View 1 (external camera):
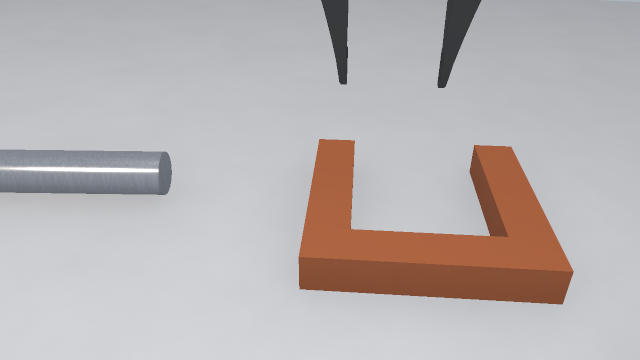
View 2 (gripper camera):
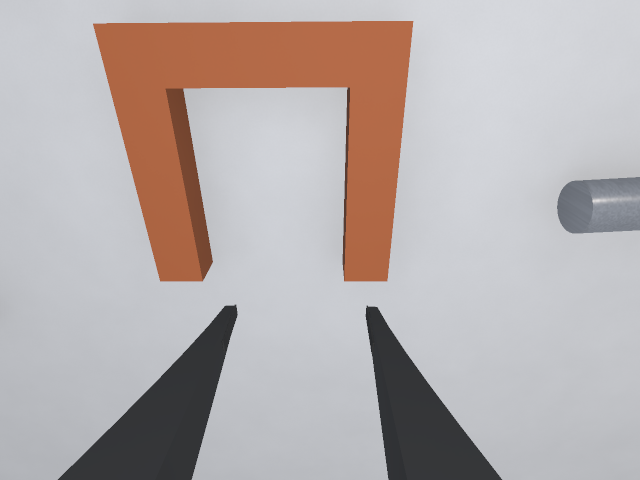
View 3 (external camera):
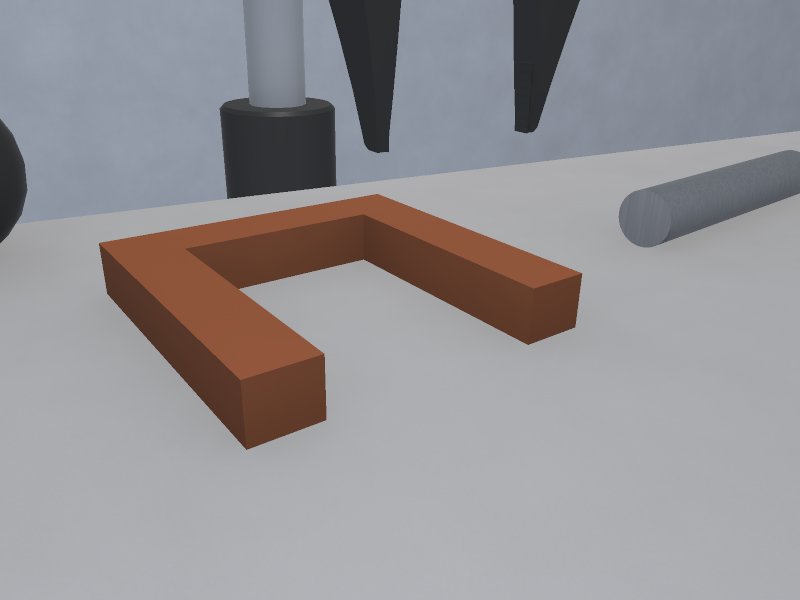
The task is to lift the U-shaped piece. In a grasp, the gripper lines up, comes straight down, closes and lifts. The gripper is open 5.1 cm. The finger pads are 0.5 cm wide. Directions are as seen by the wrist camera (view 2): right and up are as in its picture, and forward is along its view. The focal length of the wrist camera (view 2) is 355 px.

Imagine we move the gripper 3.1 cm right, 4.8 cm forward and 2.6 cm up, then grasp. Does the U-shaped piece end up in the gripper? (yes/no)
yes

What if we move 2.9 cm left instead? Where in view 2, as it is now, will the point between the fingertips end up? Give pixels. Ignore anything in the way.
(228, 310)

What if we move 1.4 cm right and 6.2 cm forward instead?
(331, 288)

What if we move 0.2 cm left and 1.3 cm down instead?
(296, 342)

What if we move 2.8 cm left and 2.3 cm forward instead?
(242, 300)

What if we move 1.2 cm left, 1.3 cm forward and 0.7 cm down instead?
(274, 320)

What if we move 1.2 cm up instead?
(301, 278)

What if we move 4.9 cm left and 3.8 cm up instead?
(177, 213)

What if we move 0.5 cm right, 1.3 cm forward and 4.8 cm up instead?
(313, 192)
